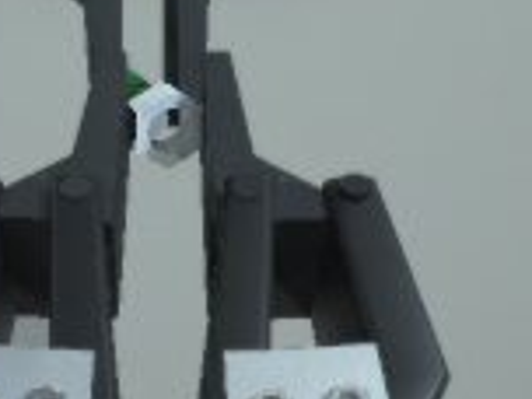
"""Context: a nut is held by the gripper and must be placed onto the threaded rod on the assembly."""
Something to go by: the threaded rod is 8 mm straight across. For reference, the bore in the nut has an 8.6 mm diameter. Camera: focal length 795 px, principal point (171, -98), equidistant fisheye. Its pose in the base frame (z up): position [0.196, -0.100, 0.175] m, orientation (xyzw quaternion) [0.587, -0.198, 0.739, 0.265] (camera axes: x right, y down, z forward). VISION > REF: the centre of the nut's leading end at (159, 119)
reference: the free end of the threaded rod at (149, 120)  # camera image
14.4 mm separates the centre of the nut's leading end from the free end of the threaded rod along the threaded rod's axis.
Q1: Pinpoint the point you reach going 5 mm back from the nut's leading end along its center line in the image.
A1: (167, 127)

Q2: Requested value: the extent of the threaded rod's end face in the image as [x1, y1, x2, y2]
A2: [130, 101, 167, 138]

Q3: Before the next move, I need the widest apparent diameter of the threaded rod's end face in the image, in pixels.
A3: 38

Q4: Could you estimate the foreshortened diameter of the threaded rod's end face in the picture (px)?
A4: 37

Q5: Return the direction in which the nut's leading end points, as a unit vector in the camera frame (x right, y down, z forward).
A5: [-0.31, -0.06, 0.95]

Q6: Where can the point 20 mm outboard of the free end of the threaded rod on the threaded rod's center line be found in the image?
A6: (162, 135)

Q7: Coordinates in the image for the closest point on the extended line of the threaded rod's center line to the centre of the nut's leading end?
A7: (158, 131)

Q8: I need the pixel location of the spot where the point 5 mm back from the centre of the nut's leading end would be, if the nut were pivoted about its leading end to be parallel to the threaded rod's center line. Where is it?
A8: (162, 123)

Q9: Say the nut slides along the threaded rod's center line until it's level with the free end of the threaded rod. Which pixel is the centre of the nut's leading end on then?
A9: (150, 109)

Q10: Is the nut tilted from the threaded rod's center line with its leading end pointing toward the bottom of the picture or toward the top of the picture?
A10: Up

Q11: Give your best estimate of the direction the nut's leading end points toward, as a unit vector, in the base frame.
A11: [0.81, -0.57, -0.09]

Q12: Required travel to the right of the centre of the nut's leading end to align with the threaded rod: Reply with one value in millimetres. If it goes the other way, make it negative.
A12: 0

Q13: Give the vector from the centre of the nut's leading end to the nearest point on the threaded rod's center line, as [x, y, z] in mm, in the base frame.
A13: [-1.6, -1.6, -0.2]

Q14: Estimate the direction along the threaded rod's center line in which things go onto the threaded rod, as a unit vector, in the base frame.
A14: [0.69, -0.72, 0.09]
